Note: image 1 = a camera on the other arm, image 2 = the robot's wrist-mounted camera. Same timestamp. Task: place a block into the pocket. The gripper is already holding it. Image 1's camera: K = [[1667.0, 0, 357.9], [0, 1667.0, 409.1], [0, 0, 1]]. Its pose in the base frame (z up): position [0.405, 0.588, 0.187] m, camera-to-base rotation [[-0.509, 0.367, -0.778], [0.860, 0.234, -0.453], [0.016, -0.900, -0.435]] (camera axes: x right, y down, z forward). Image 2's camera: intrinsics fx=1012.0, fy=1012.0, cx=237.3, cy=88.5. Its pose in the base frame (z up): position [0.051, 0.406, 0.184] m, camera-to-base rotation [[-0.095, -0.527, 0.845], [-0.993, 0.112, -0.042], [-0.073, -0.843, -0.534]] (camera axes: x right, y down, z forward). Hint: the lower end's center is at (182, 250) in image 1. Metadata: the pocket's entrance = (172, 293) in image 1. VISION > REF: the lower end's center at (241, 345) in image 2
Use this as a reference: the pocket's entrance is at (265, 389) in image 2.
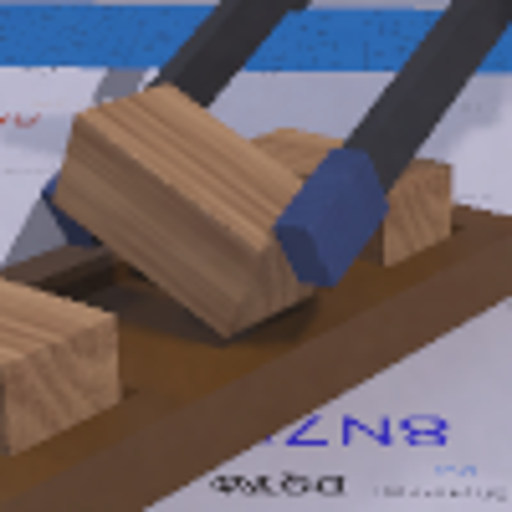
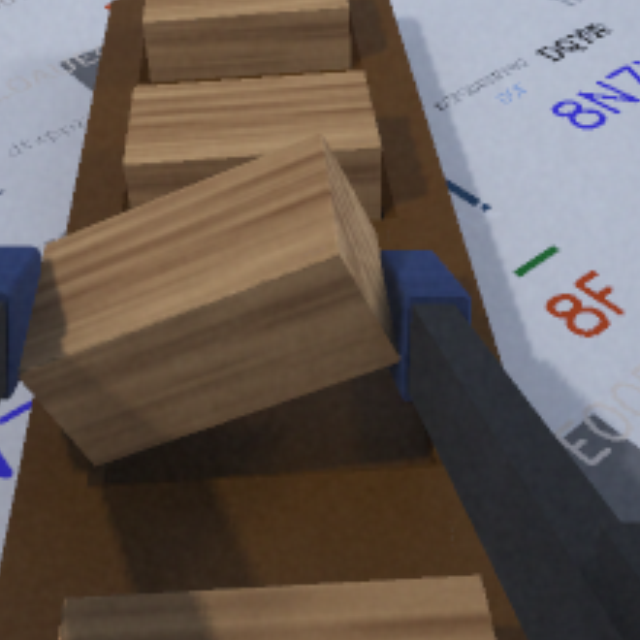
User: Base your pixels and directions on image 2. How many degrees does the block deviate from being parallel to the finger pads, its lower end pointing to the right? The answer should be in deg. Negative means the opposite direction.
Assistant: +27.6
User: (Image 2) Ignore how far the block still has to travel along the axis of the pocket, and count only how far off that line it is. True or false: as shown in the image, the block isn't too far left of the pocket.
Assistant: False
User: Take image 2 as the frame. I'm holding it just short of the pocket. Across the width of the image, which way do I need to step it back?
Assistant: To the right.
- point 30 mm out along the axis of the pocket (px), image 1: (167, 147)
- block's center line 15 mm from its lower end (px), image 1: (202, 187)
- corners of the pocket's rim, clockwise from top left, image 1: (37, 286), (129, 248), (309, 300), (221, 344)
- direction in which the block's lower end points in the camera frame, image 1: [-0.32, 0.73, 0.60]
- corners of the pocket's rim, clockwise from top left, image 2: (118, 333), (407, 314), (437, 454), (101, 474)
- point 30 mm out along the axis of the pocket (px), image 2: (252, 239)
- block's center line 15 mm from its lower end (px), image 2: (195, 278)
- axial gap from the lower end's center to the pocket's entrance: 10 mm
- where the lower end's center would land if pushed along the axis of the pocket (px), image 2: (246, 390)
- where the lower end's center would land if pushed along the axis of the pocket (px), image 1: (183, 296)
